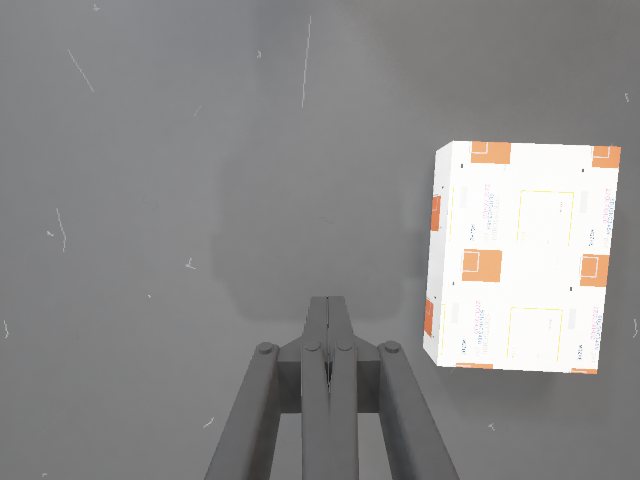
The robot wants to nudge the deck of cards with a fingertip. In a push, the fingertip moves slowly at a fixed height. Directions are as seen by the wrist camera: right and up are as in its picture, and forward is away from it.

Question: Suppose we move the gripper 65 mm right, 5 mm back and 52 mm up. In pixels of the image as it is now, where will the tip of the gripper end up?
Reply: (475, 200)

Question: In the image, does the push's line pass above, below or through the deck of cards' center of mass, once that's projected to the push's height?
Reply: Above it

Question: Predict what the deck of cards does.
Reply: It slides, and turns clockwise by about 20° (seen from above).
